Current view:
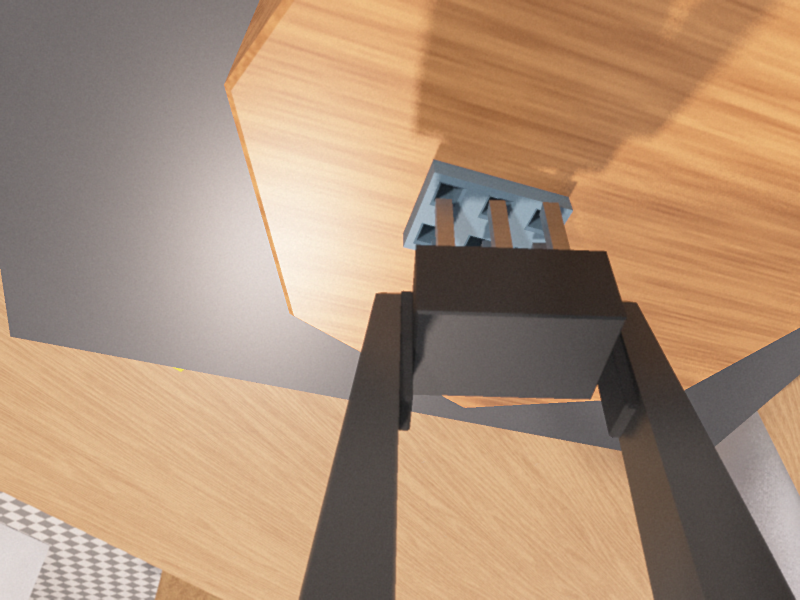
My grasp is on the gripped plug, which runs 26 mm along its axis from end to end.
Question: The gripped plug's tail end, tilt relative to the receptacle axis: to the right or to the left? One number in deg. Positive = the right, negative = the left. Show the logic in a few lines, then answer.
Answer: Leading end at (492, 227)
20 mm back along its center line: (505, 324)
If it were straight, that would be at (509, 319)
The difference has a component of 4.1 px to the left
At about 7.59 px/mm, that's 4.1 / 7.59 = 0.5 mm
Its tail end leans asin(0.5 / 20) = 1° that way, so its leading end points to the right
Answer: -1

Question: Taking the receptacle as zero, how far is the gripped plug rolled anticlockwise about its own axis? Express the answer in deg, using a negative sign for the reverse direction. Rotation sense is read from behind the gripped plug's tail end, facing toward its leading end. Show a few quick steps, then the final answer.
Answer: Across its leading end, its midline runs from (433, 225) to (551, 229)
Matched to the receptacle, that would run from (436, 212) to (545, 241)
So it's rolled about 16° anticlockwise
Answer: +16

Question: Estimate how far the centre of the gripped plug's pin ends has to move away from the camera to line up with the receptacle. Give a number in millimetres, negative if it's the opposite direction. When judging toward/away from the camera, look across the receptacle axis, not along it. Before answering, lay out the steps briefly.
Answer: Leading end at (492, 227), receptacle at (486, 229)
Gap along the axis ≈ 2.0 mm
Pushed straight in, it lands at (491, 219)
Its miss has a component of 8.7 px nearer to the camera
Scale that way ≈ 4.99 px/mm
Offset = 8.7 / 4.99 = 1.7 mm
Answer: +1.7

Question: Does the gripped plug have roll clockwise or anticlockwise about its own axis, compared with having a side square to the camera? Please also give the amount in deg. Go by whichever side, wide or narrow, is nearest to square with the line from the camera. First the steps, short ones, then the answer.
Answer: Across its leading end, its midline runs from (433, 225) to (551, 229)
Square to the camera, that would run from (433, 236) to (552, 218)
So it's rolled about 14° clockwise
Answer: 14 degrees clockwise

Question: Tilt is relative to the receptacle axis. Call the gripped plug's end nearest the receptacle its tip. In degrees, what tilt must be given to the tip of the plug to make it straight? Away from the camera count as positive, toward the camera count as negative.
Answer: +2°

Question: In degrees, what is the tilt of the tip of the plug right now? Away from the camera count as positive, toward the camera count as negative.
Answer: -2°

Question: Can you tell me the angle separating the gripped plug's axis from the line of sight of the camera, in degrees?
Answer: 41

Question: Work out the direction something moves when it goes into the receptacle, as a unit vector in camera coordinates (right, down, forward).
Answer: [-0.01, -0.69, 0.72]

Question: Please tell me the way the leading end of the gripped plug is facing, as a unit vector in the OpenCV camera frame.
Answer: [0.01, -0.73, 0.69]

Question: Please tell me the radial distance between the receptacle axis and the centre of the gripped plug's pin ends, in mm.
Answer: 2.0
